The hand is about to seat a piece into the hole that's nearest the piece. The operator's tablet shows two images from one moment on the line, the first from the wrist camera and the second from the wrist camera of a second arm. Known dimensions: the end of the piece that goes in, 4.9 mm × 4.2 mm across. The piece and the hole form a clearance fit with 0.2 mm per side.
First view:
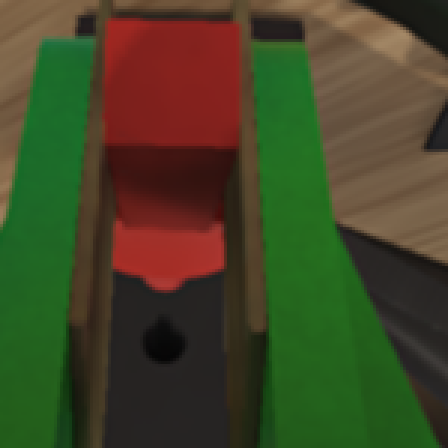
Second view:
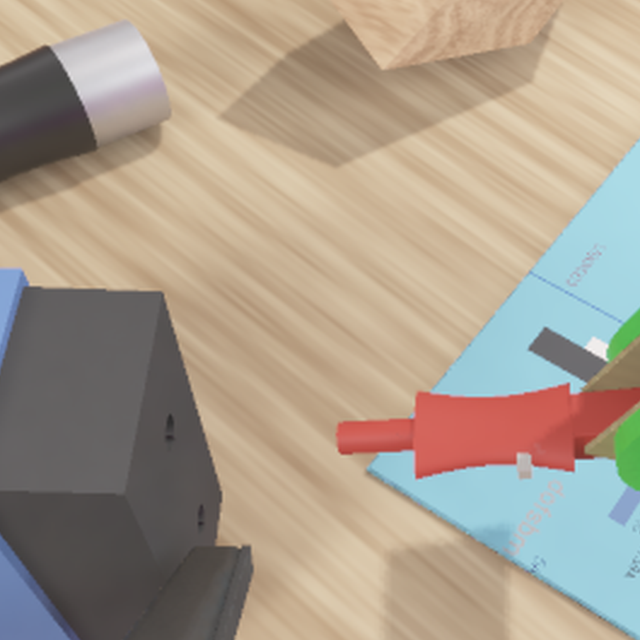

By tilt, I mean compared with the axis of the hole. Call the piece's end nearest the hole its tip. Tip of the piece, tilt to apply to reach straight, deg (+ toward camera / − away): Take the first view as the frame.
10°
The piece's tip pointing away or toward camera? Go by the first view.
away
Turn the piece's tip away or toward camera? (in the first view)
toward
